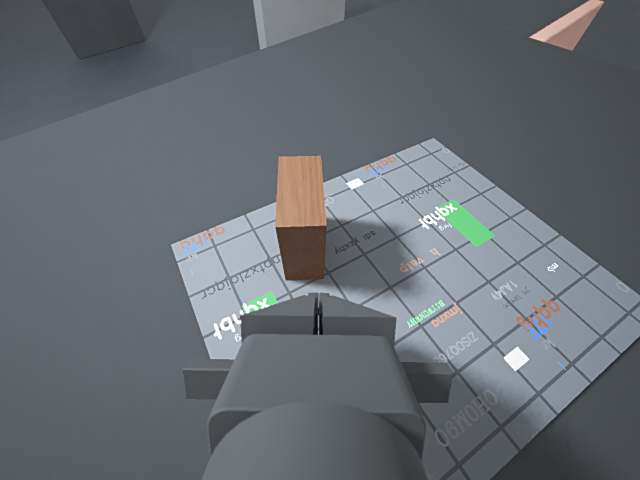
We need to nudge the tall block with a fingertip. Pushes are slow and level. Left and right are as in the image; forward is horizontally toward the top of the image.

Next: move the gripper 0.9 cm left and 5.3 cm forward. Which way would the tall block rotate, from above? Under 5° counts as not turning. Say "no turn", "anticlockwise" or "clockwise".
no turn

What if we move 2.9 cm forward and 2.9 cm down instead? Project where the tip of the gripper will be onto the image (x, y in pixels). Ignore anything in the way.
(318, 284)

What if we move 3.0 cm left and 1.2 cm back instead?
(260, 331)

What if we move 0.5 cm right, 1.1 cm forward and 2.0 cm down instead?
(326, 304)

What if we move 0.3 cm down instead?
(318, 310)

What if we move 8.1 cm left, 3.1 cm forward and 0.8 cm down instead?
(190, 266)

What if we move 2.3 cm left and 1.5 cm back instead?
(274, 335)

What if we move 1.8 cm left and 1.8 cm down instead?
(288, 320)
